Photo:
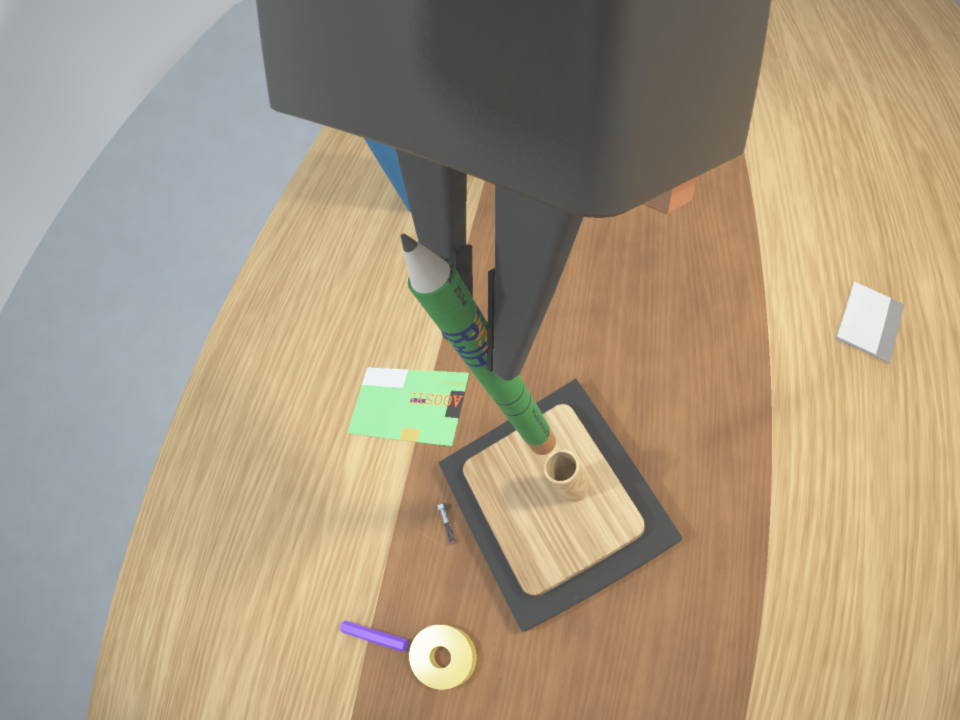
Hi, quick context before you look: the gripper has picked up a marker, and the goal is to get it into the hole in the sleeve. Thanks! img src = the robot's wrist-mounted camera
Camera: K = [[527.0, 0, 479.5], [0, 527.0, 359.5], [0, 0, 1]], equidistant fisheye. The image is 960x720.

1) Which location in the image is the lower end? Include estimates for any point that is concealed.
[543, 442]
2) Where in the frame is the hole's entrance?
[561, 466]
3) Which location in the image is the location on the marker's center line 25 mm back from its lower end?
[529, 421]
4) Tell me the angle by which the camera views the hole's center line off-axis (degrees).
20
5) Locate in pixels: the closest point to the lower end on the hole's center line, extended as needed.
[544, 441]
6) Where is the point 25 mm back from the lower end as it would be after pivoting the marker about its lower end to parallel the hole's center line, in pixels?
[529, 421]
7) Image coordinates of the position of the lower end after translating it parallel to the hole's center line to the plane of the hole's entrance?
[560, 467]
